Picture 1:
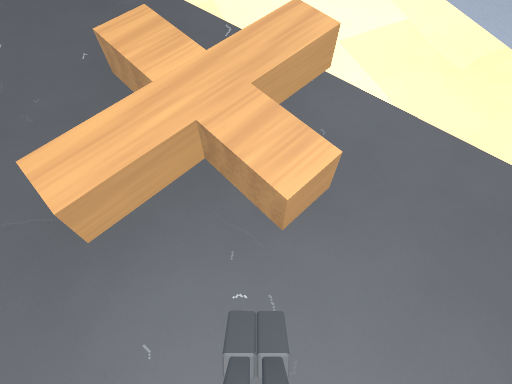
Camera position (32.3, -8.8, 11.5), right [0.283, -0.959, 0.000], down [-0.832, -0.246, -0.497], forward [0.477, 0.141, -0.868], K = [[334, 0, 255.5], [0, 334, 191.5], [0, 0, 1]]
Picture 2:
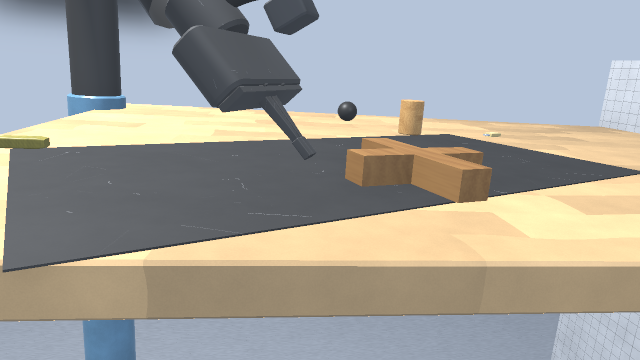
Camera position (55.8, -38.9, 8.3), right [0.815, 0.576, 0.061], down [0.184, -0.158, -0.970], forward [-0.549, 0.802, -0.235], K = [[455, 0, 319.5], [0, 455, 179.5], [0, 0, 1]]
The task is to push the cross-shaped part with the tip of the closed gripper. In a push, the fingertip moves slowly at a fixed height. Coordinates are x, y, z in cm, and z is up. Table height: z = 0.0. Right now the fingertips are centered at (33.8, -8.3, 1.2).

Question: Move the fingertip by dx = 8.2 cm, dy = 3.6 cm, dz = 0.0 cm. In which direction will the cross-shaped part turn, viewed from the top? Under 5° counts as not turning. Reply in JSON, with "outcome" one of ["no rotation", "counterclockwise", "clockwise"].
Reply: {"outcome": "counterclockwise"}

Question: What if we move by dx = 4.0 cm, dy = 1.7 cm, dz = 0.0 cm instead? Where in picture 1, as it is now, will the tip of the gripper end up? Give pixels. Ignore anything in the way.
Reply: (243, 191)
